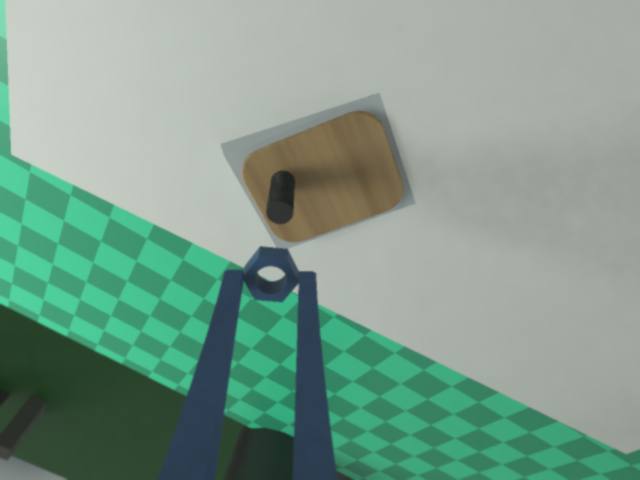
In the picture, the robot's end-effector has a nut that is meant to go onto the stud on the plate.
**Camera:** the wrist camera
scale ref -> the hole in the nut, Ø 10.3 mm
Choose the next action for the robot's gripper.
Tilt the nut's back end 9° farther from the camera, pivoting on its leading end. Shift the nut 12.6 mm closer to the camera. Then slide it straight on.
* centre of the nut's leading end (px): x=271, y=267
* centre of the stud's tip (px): x=279, y=213
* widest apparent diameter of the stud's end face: 27 px
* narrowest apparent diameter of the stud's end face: 23 px
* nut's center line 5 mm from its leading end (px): x=271, y=275
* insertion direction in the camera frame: [-0.03, -0.56, 0.83]
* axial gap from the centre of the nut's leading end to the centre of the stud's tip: 15.7 mm
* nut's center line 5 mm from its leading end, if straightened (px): x=270, y=277
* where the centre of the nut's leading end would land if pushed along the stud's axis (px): x=274, y=242
